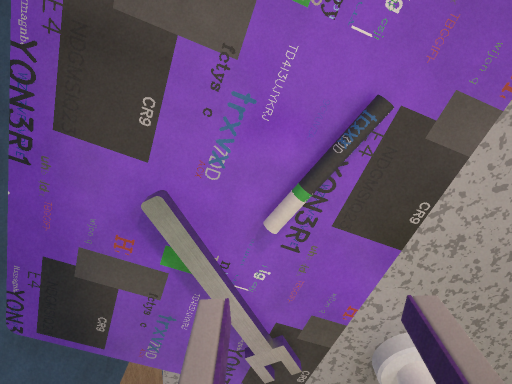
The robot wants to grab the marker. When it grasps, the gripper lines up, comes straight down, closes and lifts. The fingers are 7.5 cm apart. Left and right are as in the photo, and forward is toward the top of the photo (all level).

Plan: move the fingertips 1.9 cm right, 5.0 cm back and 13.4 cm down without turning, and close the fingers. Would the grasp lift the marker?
No.

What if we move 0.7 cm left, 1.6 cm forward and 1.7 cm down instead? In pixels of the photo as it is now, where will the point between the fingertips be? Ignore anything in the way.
(297, 255)

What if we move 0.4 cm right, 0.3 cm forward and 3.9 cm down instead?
(311, 250)

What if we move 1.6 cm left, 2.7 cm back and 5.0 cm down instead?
(273, 277)

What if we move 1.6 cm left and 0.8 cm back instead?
(278, 322)

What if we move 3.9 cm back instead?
(309, 366)

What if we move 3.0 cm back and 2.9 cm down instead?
(302, 308)

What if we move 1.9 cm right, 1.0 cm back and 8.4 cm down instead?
(319, 227)
